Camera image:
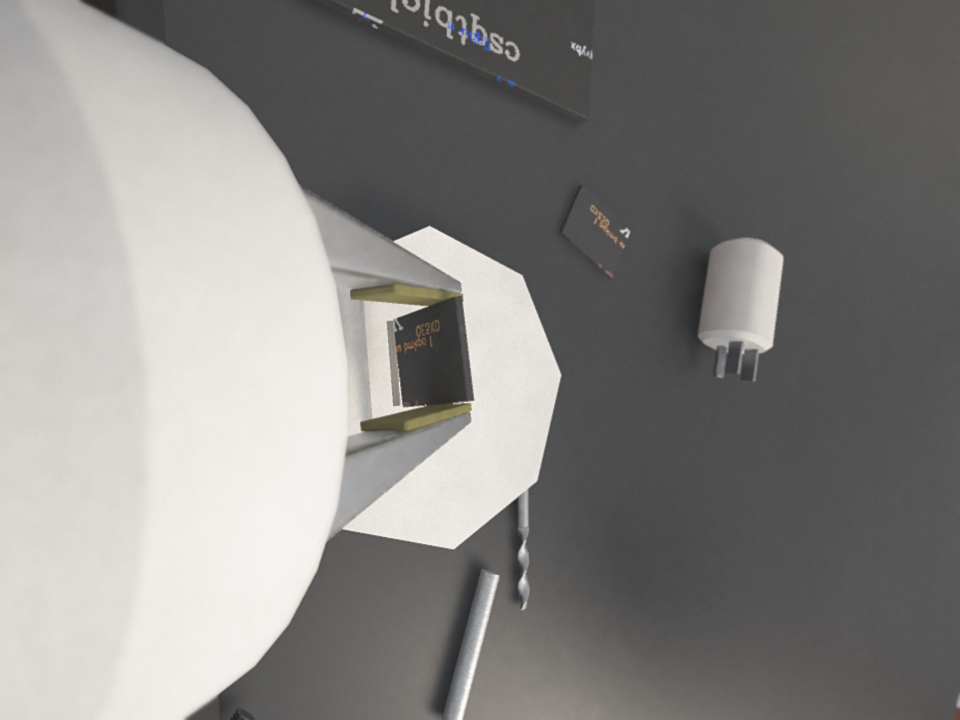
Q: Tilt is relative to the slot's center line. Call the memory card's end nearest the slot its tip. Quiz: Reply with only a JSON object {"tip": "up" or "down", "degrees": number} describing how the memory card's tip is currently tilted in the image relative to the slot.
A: {"tip": "down", "degrees": 4.5}

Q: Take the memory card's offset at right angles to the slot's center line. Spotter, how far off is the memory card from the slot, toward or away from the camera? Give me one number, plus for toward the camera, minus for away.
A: +2 mm

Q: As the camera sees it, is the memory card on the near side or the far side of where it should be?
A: the near side
